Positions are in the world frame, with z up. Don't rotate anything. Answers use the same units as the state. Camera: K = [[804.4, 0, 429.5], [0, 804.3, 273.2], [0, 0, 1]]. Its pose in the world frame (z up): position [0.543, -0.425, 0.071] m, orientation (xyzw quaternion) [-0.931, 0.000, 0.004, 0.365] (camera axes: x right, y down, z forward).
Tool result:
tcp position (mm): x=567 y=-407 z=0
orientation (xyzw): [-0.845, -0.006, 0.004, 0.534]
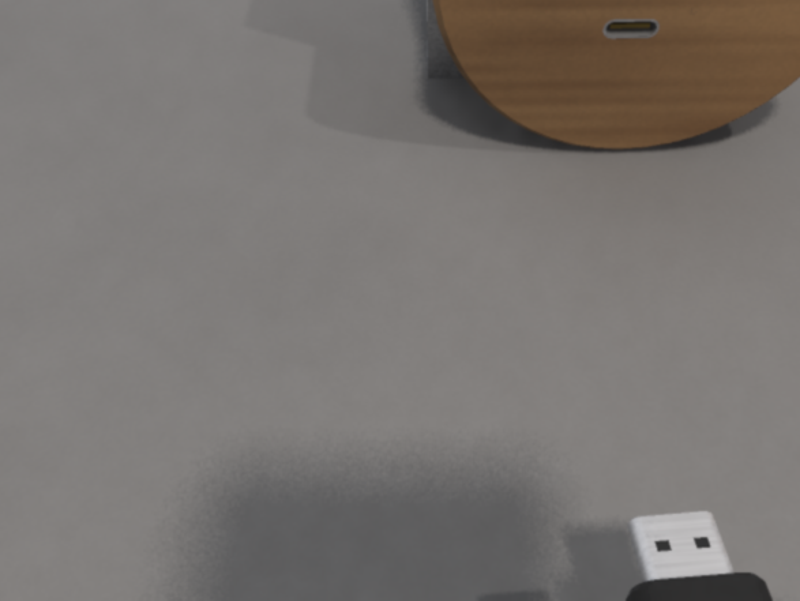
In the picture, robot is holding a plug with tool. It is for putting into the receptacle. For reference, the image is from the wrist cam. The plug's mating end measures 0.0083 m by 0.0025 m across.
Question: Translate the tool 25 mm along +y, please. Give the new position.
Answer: x=567 y=-382 z=0

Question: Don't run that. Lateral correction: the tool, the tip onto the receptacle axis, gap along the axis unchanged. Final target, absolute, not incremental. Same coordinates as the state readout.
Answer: x=579 y=-407 z=1
